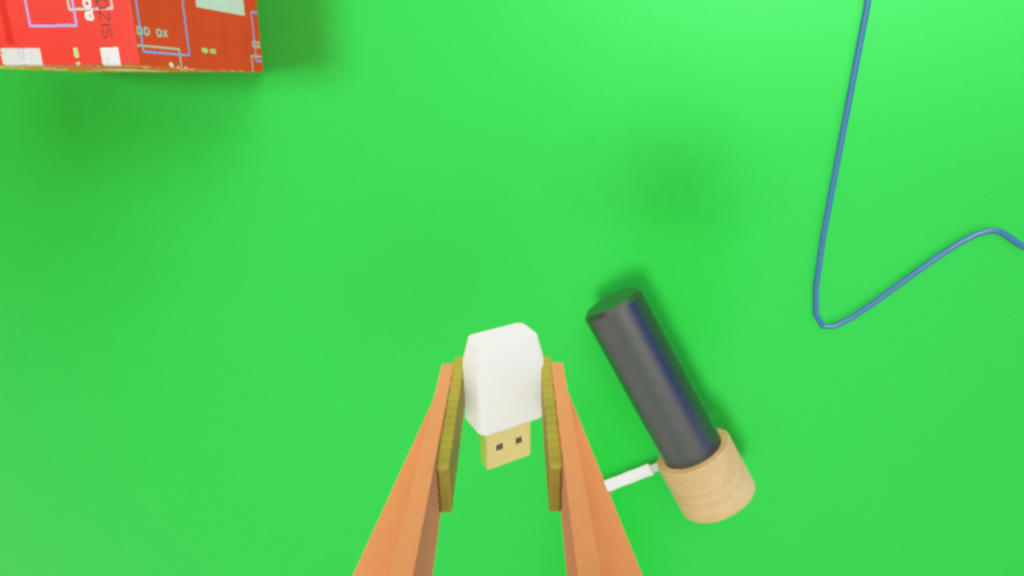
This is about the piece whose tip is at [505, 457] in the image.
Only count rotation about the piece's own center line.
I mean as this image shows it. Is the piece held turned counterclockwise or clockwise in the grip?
Counterclockwise
